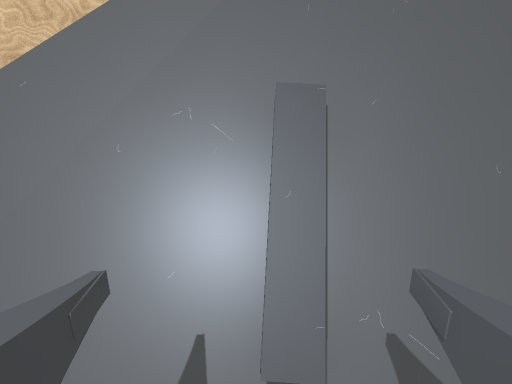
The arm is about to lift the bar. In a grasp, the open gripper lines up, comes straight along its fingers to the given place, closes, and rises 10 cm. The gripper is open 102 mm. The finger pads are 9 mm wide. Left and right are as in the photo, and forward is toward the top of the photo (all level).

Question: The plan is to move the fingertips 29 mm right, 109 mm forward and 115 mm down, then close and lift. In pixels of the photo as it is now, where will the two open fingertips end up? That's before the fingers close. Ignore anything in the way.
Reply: (229, 138) and (362, 137)

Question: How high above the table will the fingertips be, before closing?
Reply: 14 mm

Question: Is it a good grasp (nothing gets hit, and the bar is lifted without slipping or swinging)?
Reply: Yes.

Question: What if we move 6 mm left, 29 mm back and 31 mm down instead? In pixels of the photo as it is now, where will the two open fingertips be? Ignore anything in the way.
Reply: (117, 359) and (371, 358)

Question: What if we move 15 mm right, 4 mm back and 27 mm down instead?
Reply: (171, 292) and (418, 291)

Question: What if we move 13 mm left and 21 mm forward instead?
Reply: (79, 219) and (365, 217)
